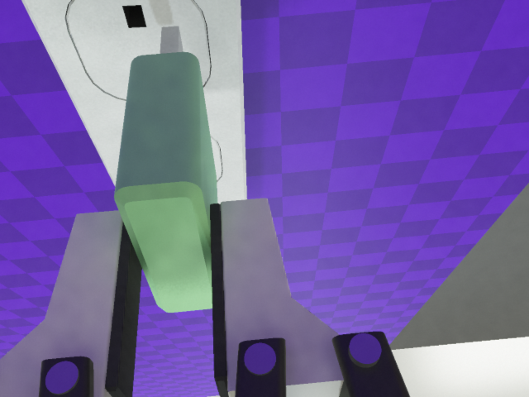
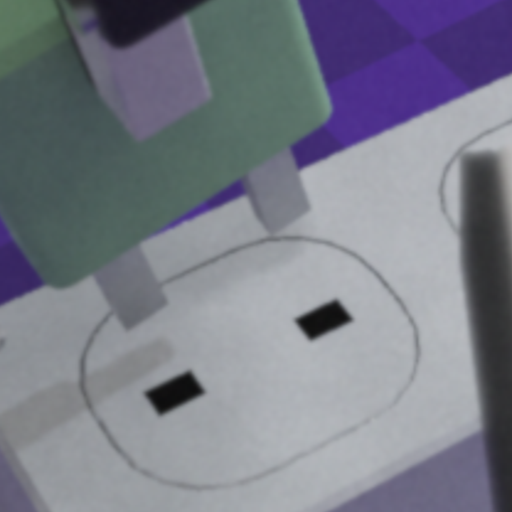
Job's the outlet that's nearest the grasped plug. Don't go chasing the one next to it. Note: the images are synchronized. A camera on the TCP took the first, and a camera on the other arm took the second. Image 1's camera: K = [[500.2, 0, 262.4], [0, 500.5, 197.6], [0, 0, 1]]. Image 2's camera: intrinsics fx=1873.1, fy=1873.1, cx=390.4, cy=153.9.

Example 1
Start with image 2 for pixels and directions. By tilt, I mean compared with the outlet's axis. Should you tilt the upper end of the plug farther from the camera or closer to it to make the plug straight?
farther
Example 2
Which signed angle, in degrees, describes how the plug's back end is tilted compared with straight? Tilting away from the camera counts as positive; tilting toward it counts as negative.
-4.6°
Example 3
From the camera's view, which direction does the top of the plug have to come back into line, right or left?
Right
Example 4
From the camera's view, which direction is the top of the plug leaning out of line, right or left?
Left
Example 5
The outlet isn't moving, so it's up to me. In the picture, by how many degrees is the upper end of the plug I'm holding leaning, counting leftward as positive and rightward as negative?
10.8°
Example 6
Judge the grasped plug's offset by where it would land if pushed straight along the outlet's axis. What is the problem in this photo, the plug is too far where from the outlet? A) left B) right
A
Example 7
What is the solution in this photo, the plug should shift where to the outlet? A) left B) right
B
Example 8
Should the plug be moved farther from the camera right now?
No
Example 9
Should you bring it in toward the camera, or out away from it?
In toward the camera
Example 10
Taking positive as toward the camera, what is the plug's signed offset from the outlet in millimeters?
-9 mm
